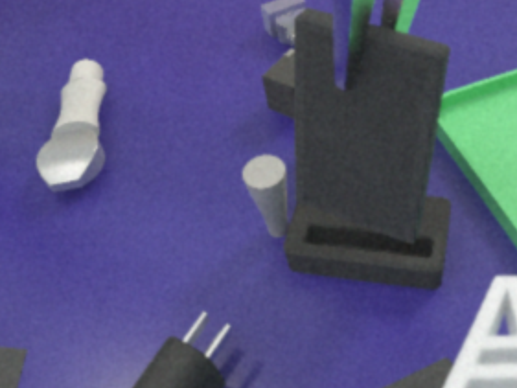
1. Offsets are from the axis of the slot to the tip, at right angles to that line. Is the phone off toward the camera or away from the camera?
away from the camera
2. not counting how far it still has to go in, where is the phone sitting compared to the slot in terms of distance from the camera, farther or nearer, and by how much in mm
farther, 5.2 mm
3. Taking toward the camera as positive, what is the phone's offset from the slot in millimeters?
-5.2 mm
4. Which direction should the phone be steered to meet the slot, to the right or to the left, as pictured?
It should be steered to the right.
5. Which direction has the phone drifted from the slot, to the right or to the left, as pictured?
It has drifted to the left.
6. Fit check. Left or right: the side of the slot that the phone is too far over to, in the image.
Left
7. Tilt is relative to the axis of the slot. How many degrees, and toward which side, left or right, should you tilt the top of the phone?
7 degrees, left
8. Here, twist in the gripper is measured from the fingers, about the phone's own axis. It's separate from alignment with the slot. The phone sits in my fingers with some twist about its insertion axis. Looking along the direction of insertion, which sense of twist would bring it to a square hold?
Clockwise
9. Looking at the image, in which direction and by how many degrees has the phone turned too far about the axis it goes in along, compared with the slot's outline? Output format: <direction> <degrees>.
clockwise 14
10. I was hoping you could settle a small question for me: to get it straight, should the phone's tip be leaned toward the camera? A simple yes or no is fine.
No
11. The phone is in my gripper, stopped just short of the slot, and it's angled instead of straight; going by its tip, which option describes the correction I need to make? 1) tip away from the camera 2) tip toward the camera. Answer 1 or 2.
1
